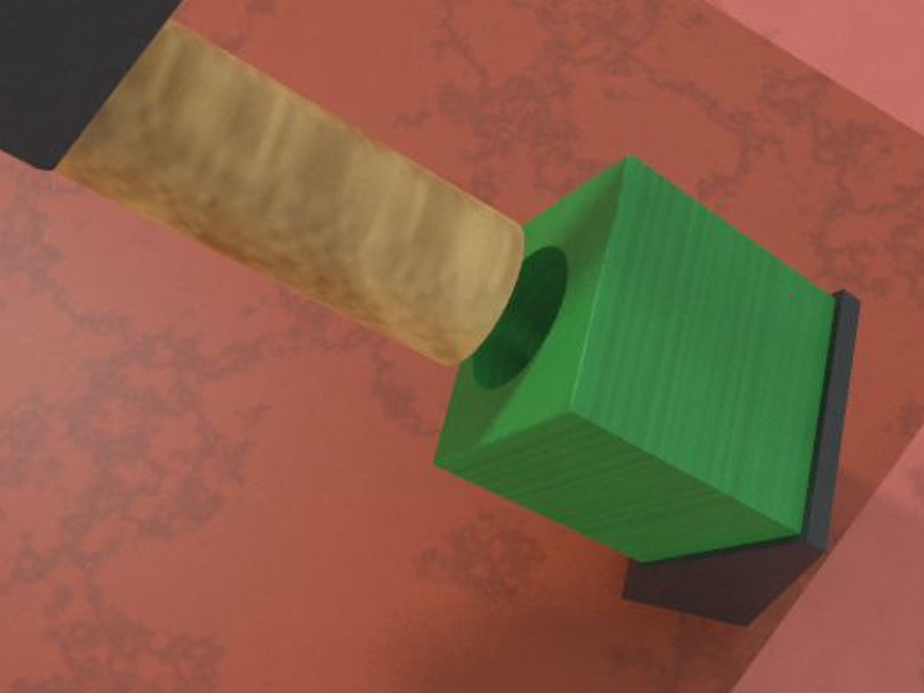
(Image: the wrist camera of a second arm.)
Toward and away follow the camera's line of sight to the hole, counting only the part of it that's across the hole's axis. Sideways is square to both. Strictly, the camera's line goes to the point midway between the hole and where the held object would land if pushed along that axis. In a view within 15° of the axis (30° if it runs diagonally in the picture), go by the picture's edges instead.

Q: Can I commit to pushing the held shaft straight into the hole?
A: Not yet. Move the held shaft 1.7 mm away from the camera. Then guide it straight in.
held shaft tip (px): (478, 293)
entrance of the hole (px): (517, 317)
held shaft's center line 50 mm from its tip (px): (244, 167)
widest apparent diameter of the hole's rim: 160 px
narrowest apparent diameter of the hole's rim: 65 px
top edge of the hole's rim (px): (556, 246)
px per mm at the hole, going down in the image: 5.0
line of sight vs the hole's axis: 66 degrees
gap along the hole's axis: 10.9 mm
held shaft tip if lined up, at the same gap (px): (474, 293)
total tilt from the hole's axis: 2 degrees
